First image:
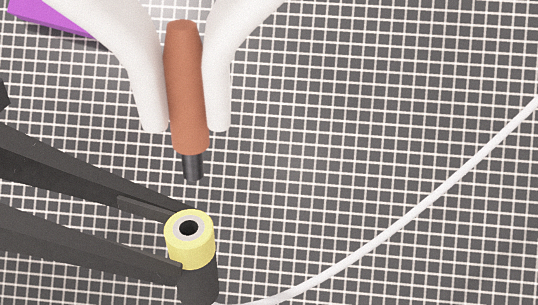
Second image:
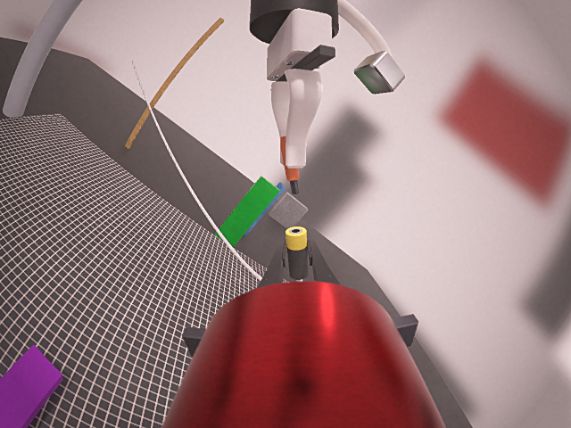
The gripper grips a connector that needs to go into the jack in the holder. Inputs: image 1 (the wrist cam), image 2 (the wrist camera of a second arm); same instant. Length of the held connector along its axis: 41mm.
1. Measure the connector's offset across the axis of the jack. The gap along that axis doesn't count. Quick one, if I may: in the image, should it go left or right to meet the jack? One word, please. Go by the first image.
left
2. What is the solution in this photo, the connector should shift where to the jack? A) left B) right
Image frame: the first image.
A
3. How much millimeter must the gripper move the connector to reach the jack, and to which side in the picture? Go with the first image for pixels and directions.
4 mm to the left
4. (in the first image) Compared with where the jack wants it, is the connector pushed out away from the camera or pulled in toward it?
Pulled in
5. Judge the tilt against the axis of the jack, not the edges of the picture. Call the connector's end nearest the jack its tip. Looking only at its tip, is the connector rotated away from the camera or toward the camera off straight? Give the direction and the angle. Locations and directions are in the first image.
Toward the camera, 5°
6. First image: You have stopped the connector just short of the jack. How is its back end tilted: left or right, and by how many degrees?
Right, 2°
